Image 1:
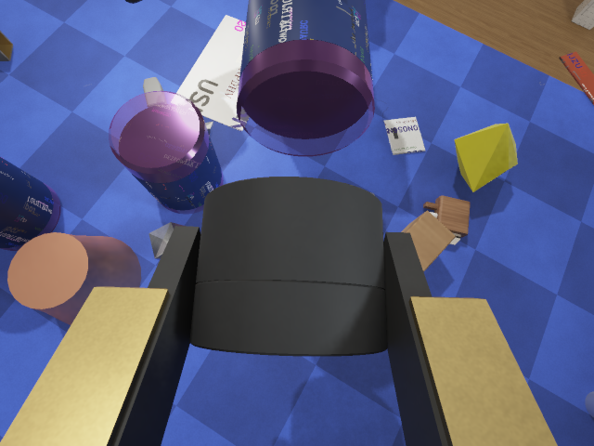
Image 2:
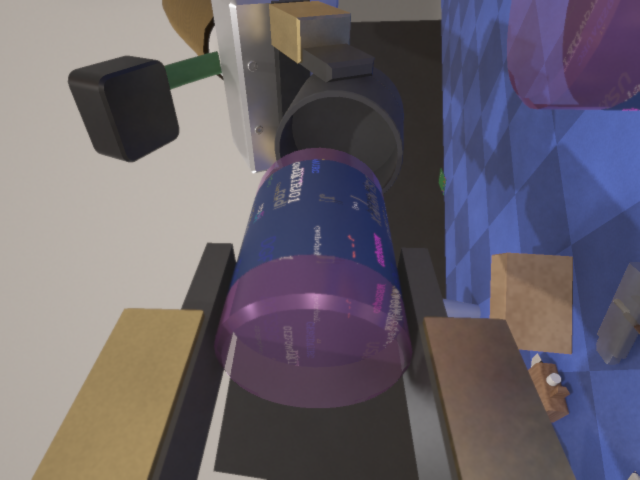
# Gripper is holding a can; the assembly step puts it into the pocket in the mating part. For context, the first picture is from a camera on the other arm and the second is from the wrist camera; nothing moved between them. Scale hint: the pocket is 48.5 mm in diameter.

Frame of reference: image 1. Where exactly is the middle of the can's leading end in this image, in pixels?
(305, 121)

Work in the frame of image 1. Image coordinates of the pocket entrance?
(293, 209)

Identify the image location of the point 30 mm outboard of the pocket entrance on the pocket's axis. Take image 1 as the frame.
(296, 121)

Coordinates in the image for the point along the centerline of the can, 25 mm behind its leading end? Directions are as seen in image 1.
(305, 64)

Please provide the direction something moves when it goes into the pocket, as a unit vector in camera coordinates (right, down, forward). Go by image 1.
[-0.03, 0.96, -0.26]

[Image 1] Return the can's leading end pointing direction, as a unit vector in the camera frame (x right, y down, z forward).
[-0.02, 0.92, -0.40]

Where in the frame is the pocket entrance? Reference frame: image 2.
(337, 156)

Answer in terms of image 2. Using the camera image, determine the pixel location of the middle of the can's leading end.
(319, 202)

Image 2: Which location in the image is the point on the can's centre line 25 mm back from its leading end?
(317, 249)

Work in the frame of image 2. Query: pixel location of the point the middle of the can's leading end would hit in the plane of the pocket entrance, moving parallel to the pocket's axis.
(331, 162)

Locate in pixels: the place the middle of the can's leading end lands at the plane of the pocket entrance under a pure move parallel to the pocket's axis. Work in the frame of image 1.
(302, 207)

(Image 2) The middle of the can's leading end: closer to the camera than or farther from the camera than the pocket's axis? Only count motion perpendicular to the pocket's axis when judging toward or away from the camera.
Farther

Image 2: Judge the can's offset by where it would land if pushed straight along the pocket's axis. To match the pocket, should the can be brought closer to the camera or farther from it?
Closer

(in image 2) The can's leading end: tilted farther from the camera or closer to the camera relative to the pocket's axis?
Farther

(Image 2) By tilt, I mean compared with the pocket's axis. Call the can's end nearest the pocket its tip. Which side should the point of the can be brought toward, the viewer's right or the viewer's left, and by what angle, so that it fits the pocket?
The viewer's right, 8°

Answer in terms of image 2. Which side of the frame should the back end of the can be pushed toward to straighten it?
Left

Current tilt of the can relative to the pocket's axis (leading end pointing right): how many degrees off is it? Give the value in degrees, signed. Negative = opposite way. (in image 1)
0

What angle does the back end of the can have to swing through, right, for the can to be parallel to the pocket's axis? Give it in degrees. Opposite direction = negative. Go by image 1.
0
